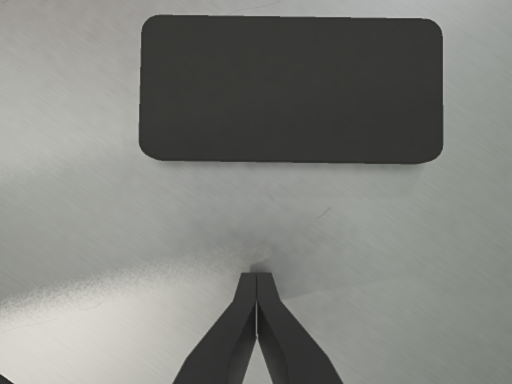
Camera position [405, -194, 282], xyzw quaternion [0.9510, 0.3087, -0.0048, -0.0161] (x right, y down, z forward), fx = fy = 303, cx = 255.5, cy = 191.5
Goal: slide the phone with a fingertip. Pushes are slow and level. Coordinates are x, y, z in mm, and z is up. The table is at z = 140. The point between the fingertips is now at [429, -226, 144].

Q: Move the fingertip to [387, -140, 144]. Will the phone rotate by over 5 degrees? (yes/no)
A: no

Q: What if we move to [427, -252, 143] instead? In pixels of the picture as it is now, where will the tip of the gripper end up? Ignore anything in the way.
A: [219, 333]

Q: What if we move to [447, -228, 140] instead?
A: [284, 314]

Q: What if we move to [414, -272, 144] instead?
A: [168, 353]
